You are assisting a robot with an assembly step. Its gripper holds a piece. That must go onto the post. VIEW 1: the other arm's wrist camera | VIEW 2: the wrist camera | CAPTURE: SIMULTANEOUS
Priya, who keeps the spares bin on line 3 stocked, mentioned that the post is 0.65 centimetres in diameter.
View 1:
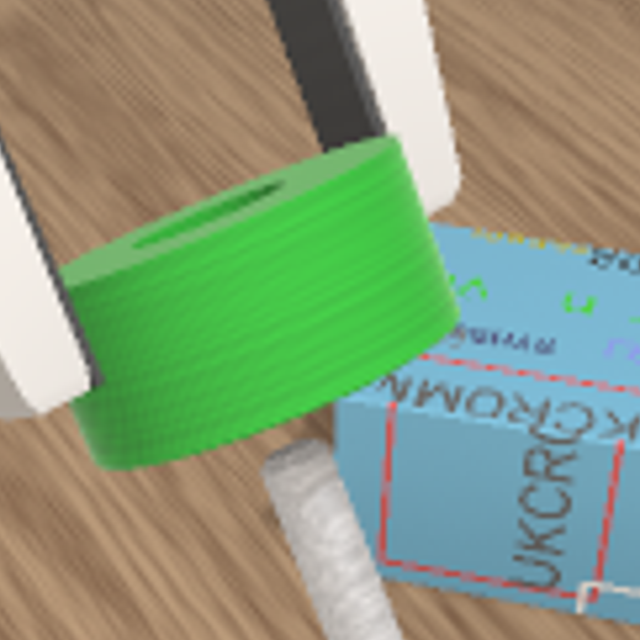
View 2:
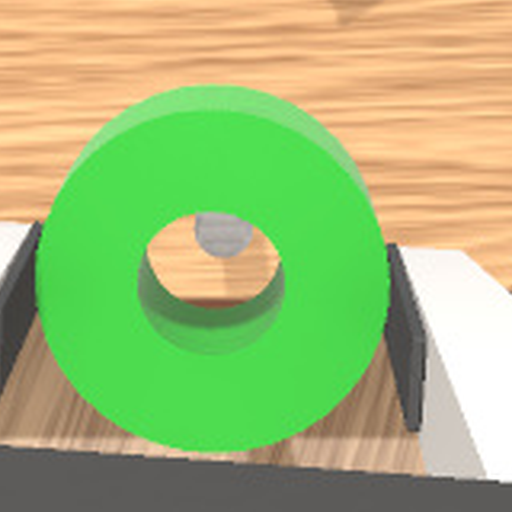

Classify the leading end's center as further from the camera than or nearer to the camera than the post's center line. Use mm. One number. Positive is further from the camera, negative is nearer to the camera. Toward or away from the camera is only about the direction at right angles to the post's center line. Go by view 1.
0.5
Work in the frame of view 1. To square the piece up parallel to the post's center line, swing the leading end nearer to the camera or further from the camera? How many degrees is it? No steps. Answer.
0 deg
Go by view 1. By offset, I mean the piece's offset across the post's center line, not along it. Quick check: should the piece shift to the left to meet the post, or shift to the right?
It should shift to the left.
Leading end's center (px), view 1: (275, 388)
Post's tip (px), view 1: (290, 448)
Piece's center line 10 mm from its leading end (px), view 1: (233, 280)
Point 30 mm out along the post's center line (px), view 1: (160, 118)
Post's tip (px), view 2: (223, 232)
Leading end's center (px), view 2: (214, 243)
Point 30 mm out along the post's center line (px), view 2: (217, 310)
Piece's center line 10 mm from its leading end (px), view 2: (212, 268)
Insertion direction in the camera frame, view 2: [0.09, -0.15, 0.98]
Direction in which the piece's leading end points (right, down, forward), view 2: [0.09, -0.15, 0.98]
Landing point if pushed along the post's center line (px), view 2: (215, 231)
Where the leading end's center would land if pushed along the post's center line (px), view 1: (297, 444)
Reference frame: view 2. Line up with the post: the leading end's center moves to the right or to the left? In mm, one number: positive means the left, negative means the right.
-0.9
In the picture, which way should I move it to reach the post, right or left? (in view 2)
right
